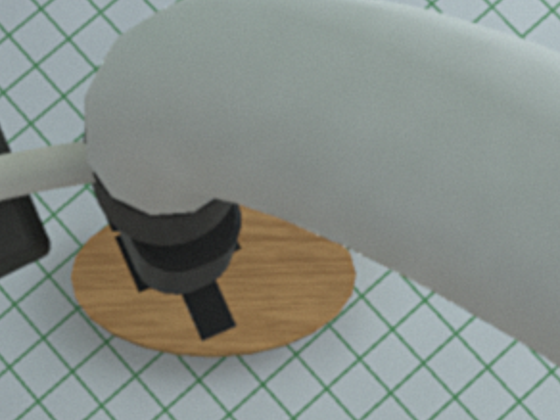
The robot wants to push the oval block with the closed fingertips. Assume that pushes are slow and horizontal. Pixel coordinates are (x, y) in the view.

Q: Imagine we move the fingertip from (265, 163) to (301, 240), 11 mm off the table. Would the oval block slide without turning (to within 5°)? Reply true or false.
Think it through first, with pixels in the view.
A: In the view, it goes mostly down.
The center of mass is at (212, 278).
The push's line passes right of the center of mass.
Pushing down, right of the center of mass, turns it clockwise.
Answer: false
